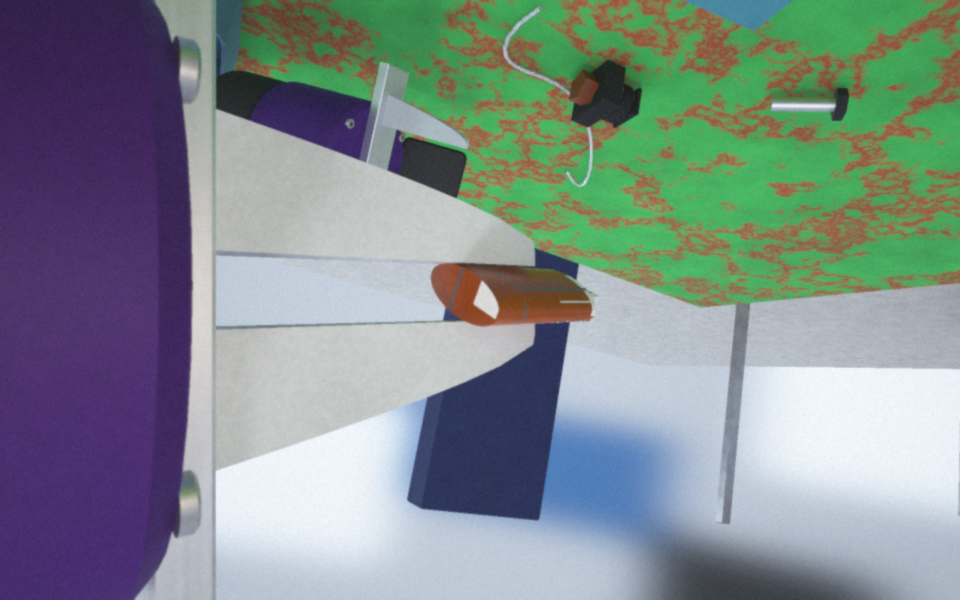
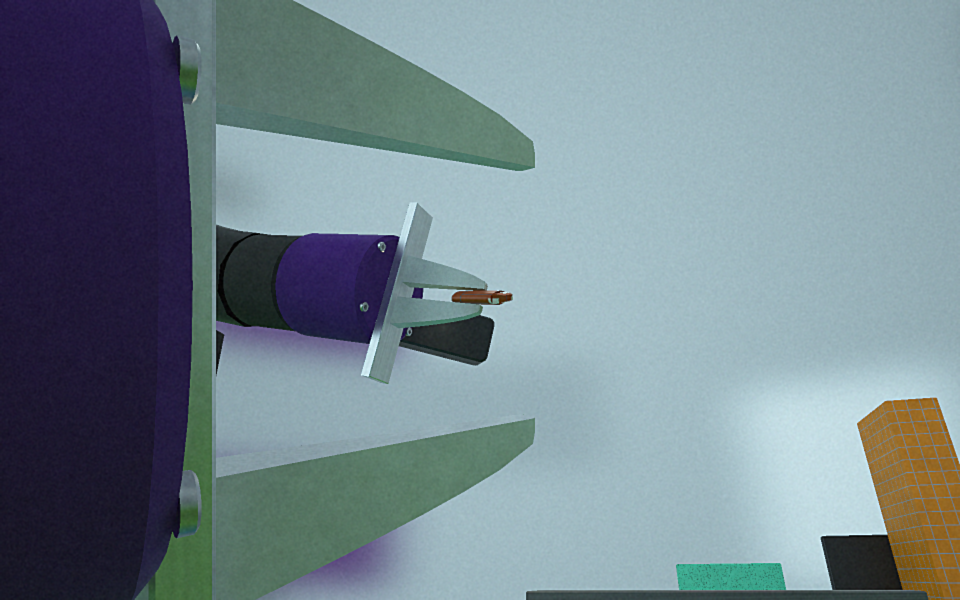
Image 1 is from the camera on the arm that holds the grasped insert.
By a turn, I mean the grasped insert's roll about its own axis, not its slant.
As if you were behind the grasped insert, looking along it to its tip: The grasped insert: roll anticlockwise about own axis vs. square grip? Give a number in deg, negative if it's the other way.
-27
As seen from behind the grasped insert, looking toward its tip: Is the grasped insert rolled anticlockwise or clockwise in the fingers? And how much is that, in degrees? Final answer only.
27° clockwise
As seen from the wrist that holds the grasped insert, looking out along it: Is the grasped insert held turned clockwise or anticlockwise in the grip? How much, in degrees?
27° clockwise
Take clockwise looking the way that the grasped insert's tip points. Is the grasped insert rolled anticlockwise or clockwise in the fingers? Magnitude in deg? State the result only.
27° clockwise
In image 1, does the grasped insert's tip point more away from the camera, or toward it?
away
